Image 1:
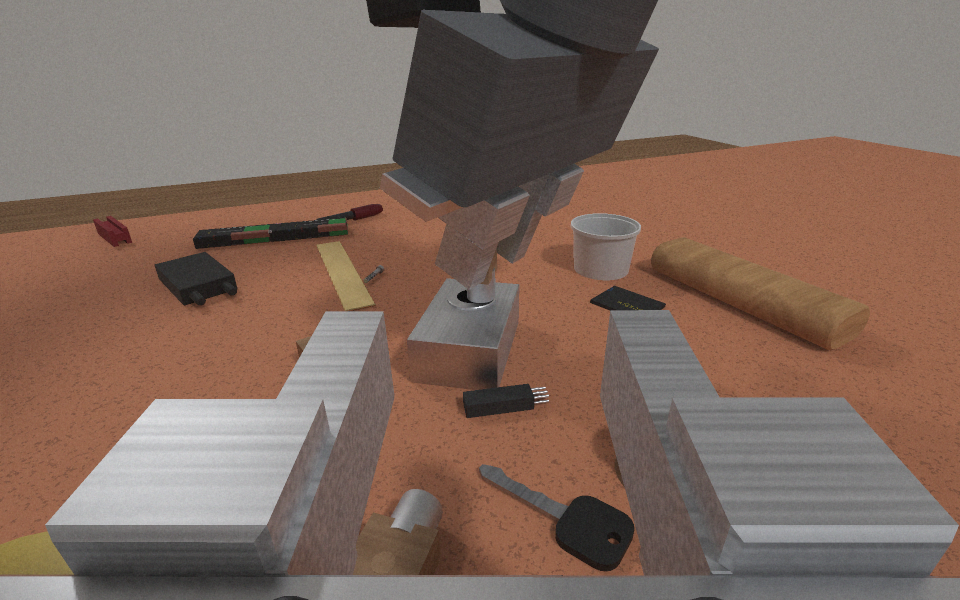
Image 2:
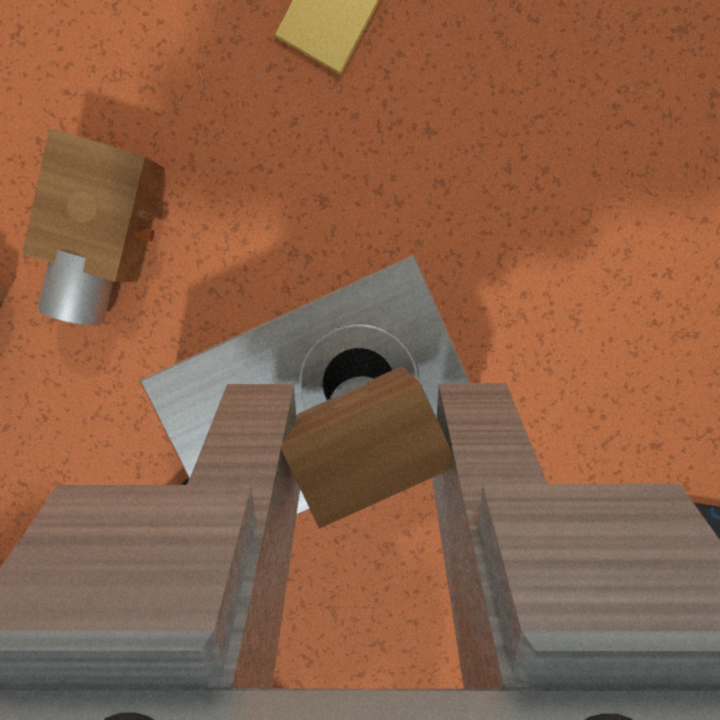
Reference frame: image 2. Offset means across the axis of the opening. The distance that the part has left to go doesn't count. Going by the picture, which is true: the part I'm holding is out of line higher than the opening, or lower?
lower
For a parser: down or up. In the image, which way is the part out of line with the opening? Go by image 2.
down
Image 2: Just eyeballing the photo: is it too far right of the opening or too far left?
It's too far right.
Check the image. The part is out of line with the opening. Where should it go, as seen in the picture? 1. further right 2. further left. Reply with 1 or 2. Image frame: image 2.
2
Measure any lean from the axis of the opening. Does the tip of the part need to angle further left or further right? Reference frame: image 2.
Further right
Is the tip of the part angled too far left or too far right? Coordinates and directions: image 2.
Too far left
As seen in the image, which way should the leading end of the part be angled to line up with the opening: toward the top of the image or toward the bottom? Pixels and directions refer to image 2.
top
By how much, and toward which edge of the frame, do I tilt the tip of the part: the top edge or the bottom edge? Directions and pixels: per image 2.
3° toward the top edge
